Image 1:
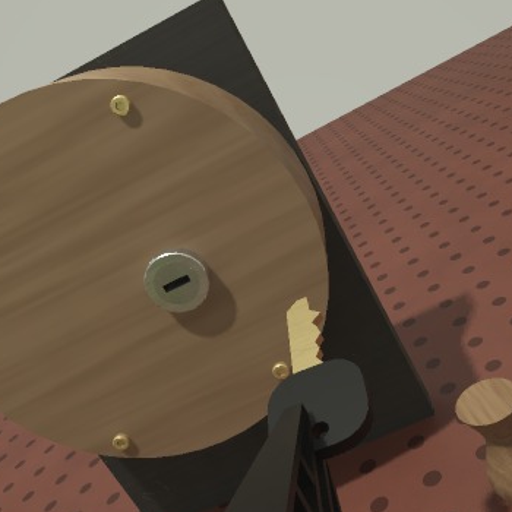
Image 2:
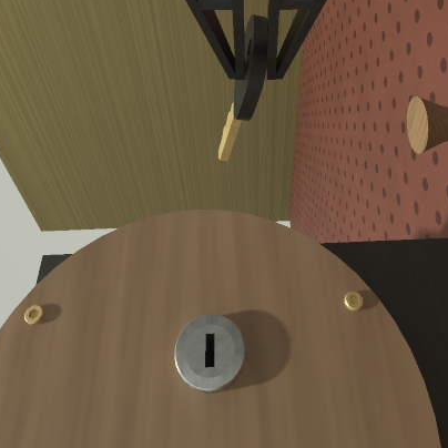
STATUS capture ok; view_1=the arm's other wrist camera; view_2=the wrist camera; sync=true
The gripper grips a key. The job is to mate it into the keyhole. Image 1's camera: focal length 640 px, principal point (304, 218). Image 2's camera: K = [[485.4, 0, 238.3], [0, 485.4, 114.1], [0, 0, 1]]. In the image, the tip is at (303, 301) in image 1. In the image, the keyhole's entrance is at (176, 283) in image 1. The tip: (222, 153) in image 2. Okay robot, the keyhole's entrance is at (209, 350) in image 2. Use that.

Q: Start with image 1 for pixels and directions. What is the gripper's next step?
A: Tilt the key's back end 8° left and 11° to the near side, pivoting on its tip. Turn it 3° counterclockwise, as seen from its back end. Shift the key 36 mm left and 23 mm to the far side. Then push it straight in.
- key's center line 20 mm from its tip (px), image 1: (311, 356)
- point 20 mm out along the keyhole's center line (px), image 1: (164, 312)
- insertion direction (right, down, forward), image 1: [0.00, -0.33, 0.94]
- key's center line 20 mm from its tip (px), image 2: (236, 110)
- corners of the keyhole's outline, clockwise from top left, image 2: (205, 333), (214, 333), (214, 367), (205, 367)
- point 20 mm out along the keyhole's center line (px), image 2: (204, 330)
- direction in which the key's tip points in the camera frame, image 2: [-0.21, 0.62, 0.76]
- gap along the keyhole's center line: 41 mm
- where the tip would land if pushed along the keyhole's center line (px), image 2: (228, 219)
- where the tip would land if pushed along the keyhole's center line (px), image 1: (303, 243)
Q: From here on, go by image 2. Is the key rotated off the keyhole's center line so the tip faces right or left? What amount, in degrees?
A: 13° left
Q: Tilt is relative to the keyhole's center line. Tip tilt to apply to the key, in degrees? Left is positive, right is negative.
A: -13°
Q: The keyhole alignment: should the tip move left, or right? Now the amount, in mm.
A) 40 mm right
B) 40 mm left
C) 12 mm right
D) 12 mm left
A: D
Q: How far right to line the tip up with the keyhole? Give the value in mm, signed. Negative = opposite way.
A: -12
